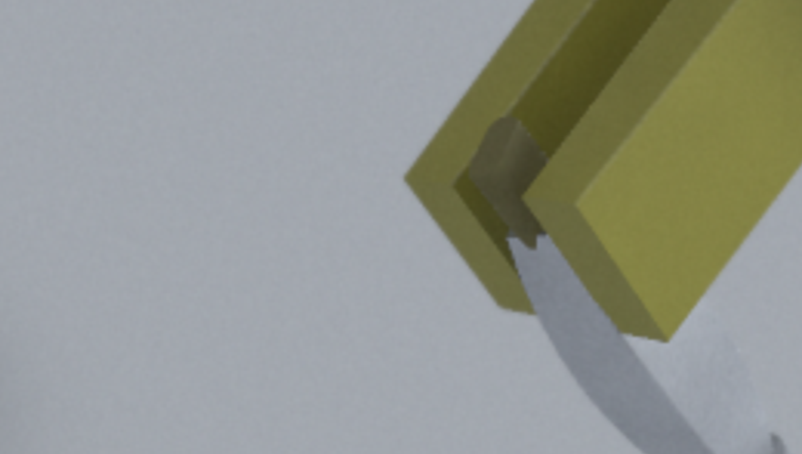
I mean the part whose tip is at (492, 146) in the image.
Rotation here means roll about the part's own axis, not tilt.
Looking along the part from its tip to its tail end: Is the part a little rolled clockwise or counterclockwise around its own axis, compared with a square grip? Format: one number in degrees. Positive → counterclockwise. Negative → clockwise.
13.3
